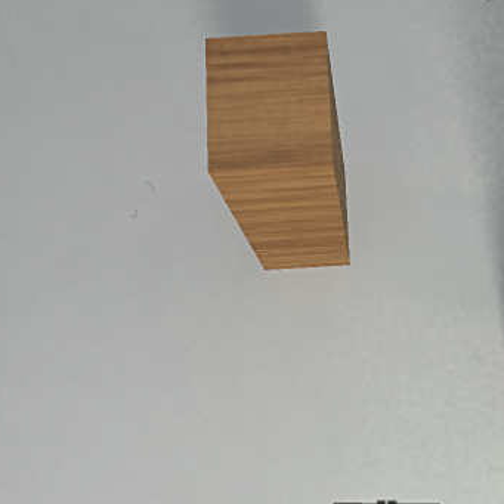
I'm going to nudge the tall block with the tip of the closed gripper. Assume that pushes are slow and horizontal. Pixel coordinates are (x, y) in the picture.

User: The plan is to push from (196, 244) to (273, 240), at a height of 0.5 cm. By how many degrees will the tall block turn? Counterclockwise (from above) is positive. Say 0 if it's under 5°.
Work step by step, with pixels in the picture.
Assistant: In the picture, it goes mostly right.
The center of mass is at (290, 171). Projected to the push's height, it's at (304, 215).
The push's line passes below the center of mass.
Pushing right, below the center of mass, turns it counterclockwise.
Answer: 28
